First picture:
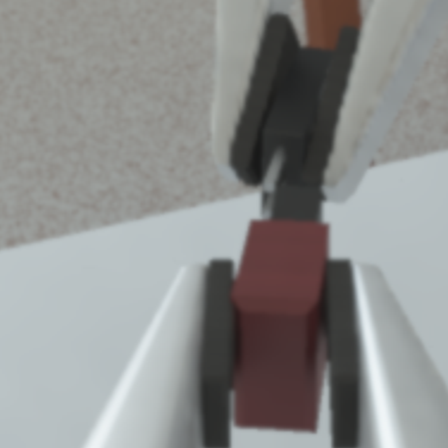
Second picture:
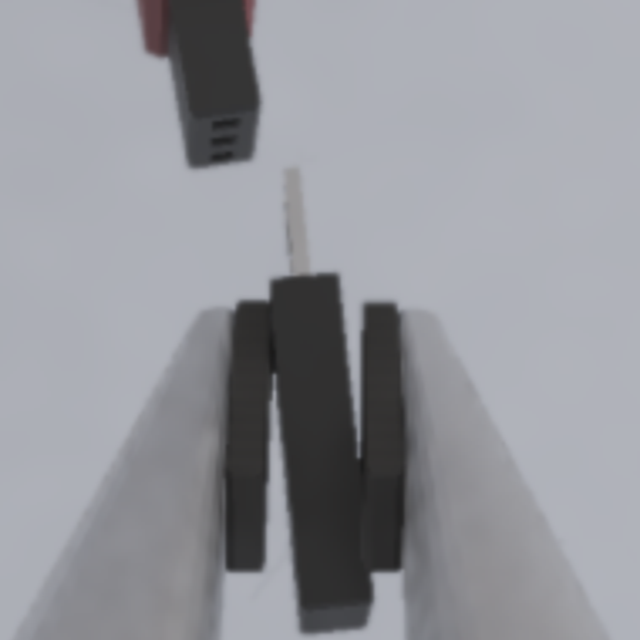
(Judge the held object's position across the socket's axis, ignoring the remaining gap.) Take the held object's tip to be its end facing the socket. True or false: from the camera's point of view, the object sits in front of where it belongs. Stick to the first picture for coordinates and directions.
False
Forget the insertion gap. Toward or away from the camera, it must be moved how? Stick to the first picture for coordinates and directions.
Toward the camera
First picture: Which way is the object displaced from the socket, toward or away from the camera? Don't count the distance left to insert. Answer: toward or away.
away
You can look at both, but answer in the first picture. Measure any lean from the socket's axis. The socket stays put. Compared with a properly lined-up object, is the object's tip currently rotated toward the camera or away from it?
The tip is rotated 3° away from the camera.
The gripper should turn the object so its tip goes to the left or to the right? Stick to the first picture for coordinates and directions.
So the tip goes to the right.
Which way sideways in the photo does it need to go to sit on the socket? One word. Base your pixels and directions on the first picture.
right
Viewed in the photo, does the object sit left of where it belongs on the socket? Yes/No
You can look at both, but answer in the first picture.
Yes
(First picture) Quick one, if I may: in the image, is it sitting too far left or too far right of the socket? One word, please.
left
